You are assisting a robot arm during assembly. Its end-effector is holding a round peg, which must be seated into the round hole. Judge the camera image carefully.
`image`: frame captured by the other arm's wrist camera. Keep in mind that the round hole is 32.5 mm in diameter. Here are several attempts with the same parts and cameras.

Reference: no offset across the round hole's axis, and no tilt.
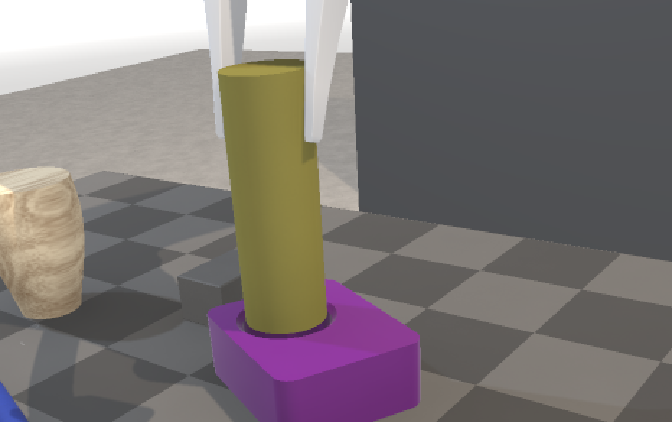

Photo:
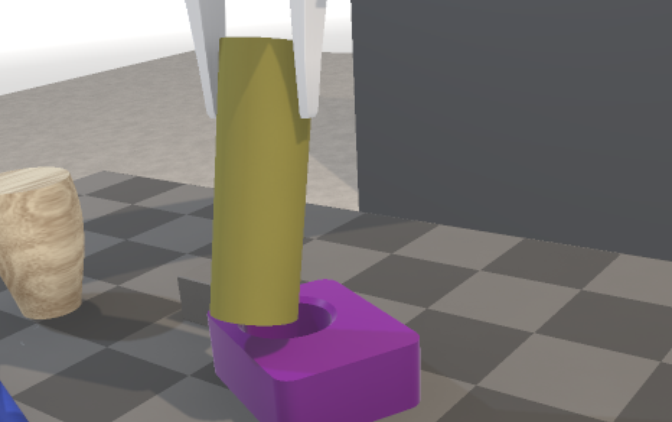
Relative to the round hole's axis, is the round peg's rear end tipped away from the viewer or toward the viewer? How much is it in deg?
12° away
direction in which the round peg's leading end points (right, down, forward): [-0.06, 0.95, 0.30]

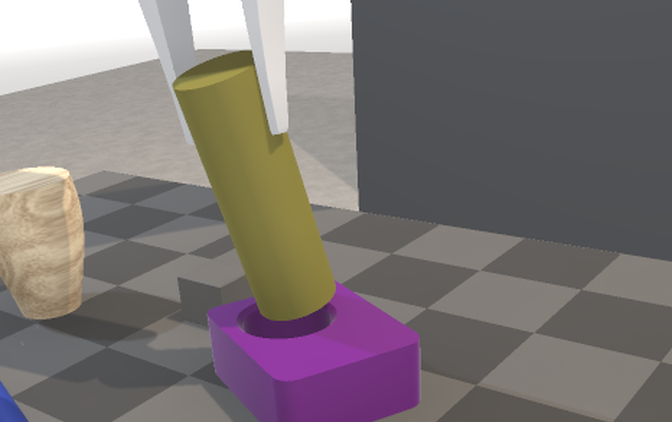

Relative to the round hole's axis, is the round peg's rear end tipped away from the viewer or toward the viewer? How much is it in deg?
7° toward
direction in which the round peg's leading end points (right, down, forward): [0.30, 0.77, 0.57]
